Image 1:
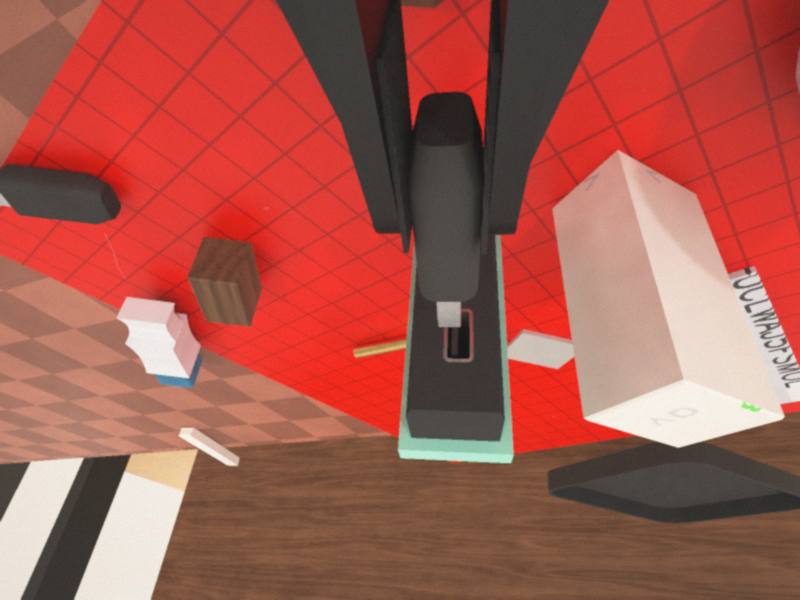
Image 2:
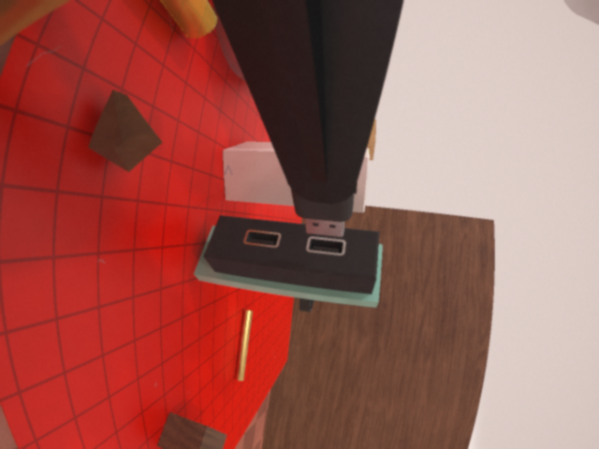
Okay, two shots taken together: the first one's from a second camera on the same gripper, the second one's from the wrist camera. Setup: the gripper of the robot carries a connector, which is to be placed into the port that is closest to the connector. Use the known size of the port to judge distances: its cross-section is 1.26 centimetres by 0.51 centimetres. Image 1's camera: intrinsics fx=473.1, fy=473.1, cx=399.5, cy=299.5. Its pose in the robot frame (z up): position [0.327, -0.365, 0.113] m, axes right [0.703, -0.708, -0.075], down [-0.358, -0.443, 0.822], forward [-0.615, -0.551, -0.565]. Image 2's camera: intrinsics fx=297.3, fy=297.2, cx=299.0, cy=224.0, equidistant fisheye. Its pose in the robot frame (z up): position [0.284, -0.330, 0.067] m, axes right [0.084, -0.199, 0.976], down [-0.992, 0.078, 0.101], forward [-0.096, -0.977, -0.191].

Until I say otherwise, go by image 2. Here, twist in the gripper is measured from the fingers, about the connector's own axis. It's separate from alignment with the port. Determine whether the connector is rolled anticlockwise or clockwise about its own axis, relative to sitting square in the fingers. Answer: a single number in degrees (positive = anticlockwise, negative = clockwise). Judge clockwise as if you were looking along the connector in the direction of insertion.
2
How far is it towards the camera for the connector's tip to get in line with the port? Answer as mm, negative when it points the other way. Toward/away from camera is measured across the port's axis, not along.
-1.9
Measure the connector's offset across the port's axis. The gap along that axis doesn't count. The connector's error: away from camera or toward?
Toward the camera.
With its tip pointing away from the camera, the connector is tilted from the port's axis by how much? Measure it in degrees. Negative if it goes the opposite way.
0
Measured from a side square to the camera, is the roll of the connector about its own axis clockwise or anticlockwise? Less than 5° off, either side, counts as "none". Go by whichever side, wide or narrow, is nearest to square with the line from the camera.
clockwise
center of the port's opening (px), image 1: (458, 334)
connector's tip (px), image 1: (449, 302)
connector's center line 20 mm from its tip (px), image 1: (448, 237)
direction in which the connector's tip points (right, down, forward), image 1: [0.10, 0.57, 0.82]
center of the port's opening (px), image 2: (326, 245)
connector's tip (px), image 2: (325, 229)
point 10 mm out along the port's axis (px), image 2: (325, 230)
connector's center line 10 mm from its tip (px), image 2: (324, 211)
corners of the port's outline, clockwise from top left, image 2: (310, 238), (343, 241), (342, 253), (308, 249)
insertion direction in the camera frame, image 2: [0.10, 0.57, 0.82]
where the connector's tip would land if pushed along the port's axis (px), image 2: (326, 250)
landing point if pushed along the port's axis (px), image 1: (450, 336)
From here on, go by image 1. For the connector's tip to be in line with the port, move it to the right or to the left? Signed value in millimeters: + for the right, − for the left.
1.8
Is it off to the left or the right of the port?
left
